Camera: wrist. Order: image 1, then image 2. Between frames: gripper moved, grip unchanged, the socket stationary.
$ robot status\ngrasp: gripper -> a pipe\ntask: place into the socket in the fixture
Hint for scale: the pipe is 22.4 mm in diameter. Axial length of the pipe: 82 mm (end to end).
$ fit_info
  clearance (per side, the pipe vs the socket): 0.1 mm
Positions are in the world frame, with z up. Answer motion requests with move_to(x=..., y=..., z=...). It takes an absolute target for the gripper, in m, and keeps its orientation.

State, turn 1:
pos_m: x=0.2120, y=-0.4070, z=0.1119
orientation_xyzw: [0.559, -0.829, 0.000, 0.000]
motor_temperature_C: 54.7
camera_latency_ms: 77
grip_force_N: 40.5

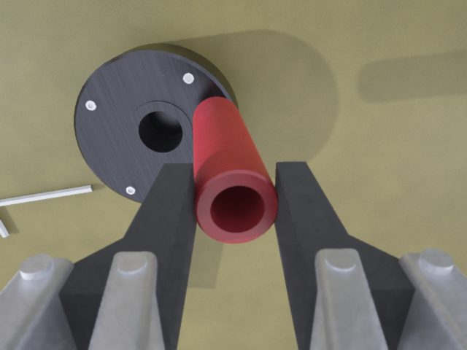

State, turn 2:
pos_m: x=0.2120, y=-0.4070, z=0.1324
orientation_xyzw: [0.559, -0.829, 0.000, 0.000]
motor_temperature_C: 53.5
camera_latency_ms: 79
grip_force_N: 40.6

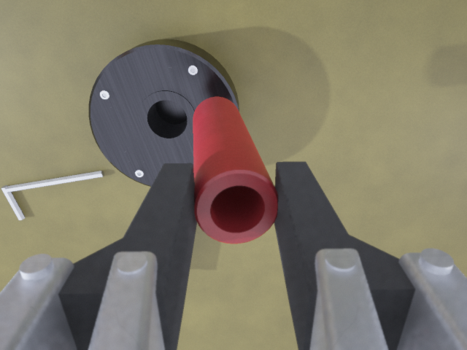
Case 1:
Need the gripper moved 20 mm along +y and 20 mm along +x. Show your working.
Now at x=0.2120, y=-0.4070, z=0.1324
Move by x=0.0200, y=0.0200, z=0.0000
x: 0.2120 + 0.0200 = 0.2320
y: -0.4070 + 0.0200 = -0.3870
z: 0.1324 + 0.0000 = 0.1324
=> move_to(x=0.2320, y=-0.3870, z=0.1324)

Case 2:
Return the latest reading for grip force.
40.6 N

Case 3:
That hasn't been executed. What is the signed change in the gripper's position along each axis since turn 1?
x=0.0000, y=0.0000, z=0.0205
